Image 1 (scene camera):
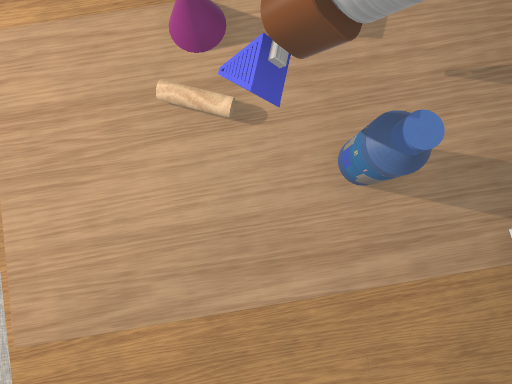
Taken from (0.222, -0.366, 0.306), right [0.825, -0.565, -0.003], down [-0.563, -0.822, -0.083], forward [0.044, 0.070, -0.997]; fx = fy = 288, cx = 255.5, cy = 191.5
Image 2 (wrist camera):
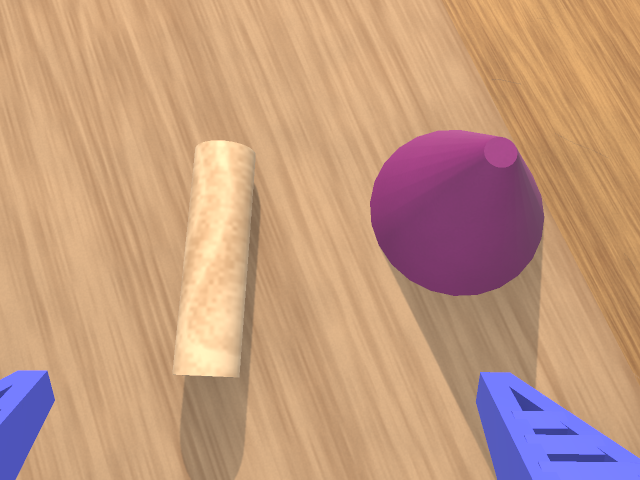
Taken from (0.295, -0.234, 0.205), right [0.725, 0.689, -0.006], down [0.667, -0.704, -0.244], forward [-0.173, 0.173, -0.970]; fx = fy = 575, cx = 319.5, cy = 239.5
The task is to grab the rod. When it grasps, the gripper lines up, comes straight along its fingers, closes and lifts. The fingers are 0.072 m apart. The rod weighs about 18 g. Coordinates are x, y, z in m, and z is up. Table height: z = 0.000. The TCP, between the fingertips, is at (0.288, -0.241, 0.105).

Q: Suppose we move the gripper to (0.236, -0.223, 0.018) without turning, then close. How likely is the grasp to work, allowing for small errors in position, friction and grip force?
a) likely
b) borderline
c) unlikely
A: b
